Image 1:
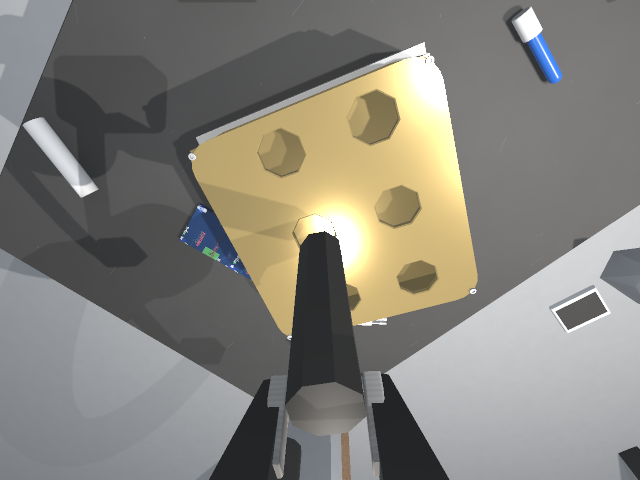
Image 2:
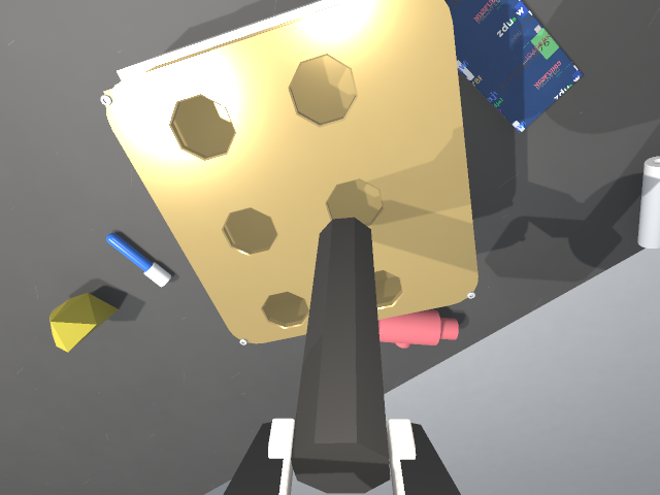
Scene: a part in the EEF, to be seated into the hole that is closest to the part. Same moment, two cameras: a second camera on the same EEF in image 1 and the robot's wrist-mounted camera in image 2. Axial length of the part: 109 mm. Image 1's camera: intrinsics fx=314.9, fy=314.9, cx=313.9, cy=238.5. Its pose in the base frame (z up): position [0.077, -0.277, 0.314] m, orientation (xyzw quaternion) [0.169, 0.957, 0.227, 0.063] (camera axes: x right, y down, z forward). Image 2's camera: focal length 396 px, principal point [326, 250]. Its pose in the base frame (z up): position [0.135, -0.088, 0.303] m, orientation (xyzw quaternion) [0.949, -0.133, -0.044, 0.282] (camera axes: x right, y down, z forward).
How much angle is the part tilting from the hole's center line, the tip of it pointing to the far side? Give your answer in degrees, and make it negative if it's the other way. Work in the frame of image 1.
+1

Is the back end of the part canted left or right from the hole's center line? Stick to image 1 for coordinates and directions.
right

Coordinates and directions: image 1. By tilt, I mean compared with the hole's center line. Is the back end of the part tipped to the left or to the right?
right

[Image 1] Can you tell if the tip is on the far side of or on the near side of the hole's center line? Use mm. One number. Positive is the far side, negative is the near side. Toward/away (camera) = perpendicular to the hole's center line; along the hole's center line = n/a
-4.1

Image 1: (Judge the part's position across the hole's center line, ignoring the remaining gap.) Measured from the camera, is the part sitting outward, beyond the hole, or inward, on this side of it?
Inward
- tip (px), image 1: [320, 249]
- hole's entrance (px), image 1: [314, 234]
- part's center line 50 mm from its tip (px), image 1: [322, 298]
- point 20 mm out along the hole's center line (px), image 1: [313, 247]
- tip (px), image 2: [346, 240]
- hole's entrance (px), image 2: [354, 206]
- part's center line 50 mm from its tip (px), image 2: [344, 311]
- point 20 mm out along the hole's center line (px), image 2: [357, 224]
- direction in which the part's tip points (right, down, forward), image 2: [0.05, -0.56, 0.83]
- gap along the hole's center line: 29.6 mm
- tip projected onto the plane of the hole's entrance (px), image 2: [344, 211]
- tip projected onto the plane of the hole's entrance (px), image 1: [321, 229]

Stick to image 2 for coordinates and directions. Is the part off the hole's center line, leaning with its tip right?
yes
